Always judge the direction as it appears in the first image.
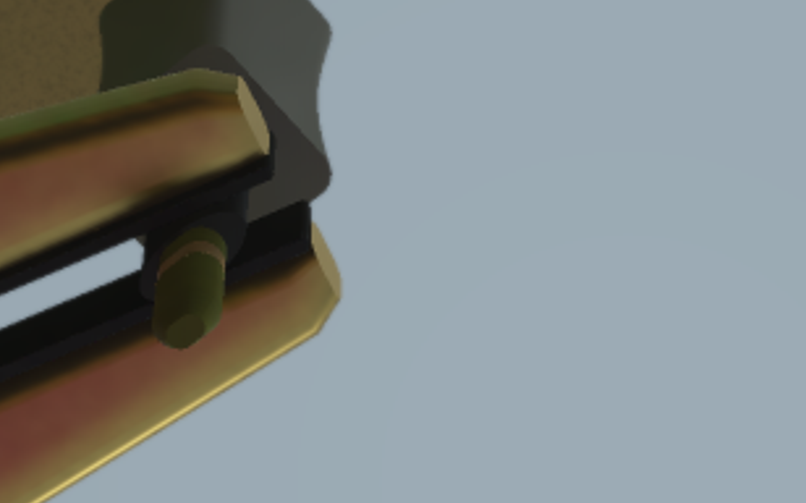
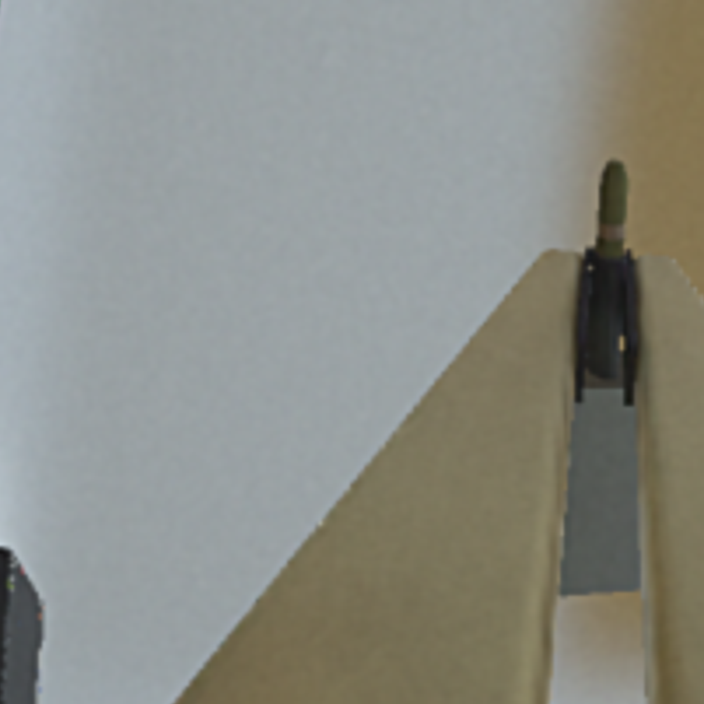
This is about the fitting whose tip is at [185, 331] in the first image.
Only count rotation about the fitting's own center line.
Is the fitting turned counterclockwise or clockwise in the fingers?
counterclockwise
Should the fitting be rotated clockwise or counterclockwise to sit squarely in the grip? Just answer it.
clockwise
